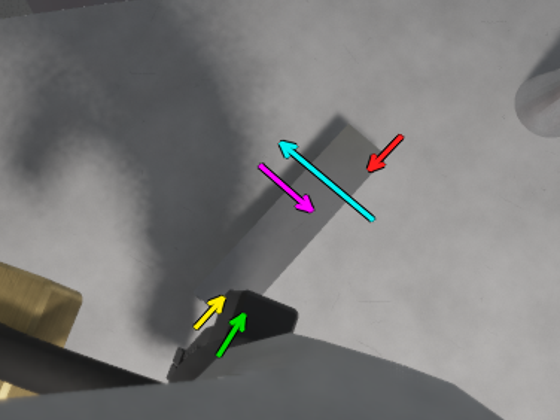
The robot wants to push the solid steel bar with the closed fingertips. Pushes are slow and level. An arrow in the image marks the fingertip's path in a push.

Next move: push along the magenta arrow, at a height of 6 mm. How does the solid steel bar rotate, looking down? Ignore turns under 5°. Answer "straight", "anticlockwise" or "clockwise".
clockwise
